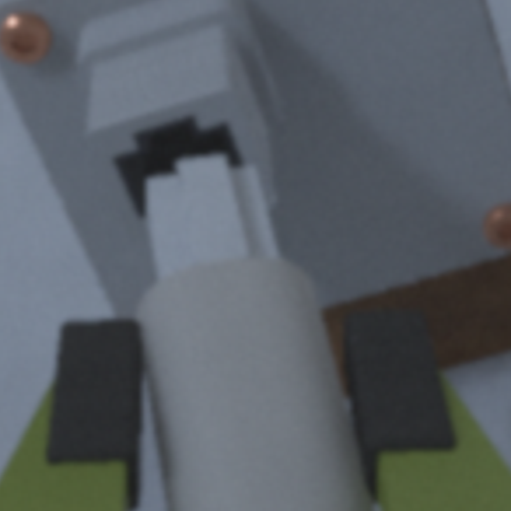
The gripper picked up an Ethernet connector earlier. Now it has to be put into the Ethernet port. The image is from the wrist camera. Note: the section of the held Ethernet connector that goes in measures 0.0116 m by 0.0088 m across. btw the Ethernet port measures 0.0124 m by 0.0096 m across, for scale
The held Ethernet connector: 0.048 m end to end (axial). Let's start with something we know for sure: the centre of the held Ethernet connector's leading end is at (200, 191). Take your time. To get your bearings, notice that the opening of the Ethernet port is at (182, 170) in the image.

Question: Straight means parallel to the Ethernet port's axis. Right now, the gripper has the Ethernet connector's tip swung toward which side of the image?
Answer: Left
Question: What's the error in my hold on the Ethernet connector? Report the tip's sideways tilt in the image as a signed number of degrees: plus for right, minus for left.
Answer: -8°
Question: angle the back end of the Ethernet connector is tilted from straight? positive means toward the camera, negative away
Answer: -15°
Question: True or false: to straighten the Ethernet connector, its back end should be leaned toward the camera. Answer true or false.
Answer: true
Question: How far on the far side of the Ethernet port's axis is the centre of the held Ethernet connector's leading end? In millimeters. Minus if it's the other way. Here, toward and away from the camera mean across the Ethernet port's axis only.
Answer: -5
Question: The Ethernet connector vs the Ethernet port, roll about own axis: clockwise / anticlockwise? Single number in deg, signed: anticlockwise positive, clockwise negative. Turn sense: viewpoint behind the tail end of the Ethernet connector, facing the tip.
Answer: -18
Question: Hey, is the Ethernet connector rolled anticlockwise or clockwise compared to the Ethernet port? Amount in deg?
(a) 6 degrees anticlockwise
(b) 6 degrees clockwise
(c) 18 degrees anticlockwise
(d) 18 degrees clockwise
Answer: d
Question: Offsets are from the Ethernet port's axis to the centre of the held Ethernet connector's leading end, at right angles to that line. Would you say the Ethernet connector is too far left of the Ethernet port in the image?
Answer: No
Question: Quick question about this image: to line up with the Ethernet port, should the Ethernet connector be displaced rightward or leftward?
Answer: It should be displaced leftward.
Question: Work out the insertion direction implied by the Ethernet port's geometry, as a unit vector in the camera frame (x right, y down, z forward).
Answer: [-0.04, -0.45, 0.89]
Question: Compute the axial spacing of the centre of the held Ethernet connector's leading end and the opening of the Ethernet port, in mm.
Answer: 12 mm
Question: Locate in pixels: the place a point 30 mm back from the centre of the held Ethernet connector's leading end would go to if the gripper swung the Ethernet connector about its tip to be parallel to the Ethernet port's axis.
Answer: (207, 378)
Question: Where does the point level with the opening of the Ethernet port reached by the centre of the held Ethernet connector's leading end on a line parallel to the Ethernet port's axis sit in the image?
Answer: (198, 134)
